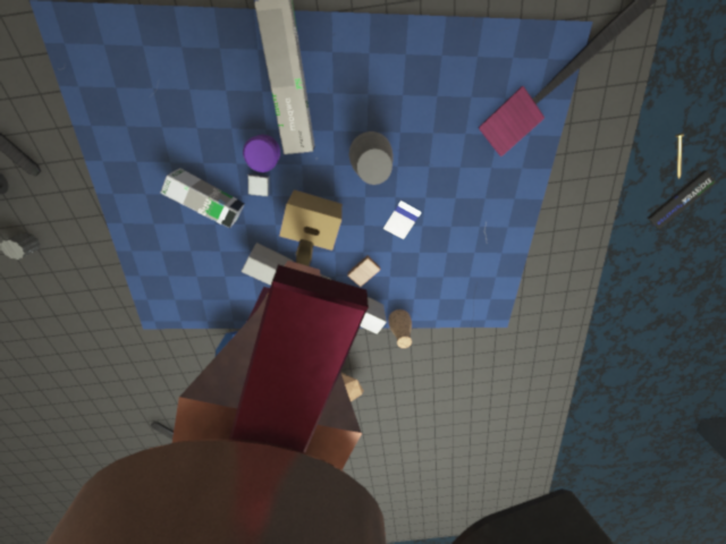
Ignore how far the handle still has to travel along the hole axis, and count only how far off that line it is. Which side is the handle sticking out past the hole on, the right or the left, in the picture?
left
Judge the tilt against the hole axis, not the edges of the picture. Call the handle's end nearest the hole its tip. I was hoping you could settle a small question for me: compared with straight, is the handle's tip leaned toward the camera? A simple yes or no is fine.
No
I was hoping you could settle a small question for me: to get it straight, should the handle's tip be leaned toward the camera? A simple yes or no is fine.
Yes
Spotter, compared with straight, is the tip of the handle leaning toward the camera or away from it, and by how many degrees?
Away from the camera, 11°
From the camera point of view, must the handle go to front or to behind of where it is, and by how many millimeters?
To front, 9.3 mm
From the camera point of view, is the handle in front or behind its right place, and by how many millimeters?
Behind, 9.3 mm
